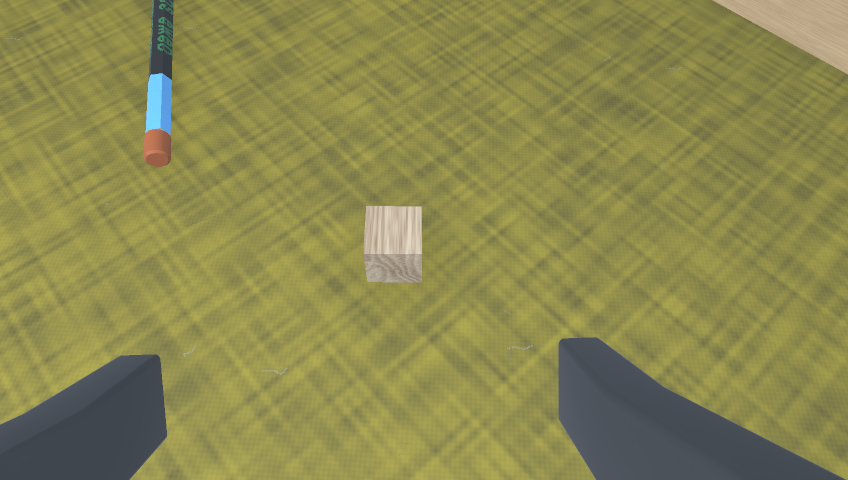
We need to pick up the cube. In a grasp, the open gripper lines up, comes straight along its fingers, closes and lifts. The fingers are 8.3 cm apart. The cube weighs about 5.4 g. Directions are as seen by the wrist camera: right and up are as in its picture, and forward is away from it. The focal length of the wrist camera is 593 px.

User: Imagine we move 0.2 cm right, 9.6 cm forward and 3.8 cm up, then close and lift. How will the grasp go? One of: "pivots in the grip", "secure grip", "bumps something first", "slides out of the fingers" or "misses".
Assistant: secure grip

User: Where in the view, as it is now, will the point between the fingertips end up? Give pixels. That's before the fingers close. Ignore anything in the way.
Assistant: (395, 223)

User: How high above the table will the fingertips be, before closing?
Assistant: 1.7 cm
